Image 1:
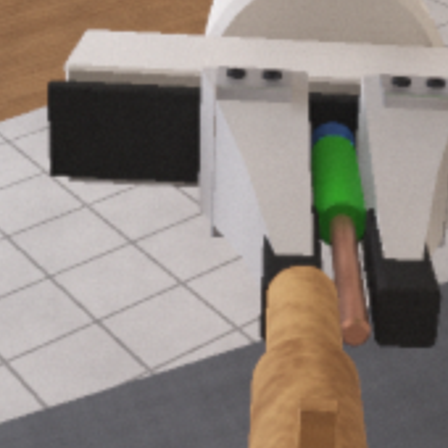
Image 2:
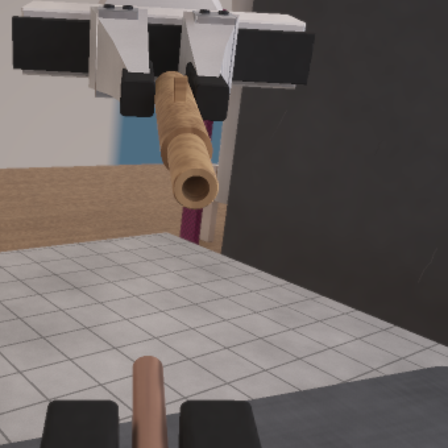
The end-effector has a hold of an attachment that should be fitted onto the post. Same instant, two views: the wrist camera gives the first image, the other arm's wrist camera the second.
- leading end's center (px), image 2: (195, 188)
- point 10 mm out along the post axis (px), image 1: (358, 364)
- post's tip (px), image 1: (354, 334)
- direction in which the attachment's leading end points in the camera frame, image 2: [-0.01, 0.41, -0.91]
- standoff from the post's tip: 29.6 mm
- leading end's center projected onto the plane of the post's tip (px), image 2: (213, 259)
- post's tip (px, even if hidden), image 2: (147, 365)
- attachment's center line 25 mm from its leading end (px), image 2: (186, 149)

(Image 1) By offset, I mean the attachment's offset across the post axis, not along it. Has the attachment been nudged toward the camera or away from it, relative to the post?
Toward it
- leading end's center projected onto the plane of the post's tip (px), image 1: (299, 213)
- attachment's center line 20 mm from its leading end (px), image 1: (305, 371)
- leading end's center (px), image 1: (302, 296)
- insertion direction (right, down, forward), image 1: [-0.02, -0.41, 0.91]

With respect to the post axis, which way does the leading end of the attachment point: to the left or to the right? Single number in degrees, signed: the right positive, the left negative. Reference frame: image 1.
0
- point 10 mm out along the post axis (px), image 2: (146, 330)
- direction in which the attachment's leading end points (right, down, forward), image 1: [-0.02, -0.41, 0.91]
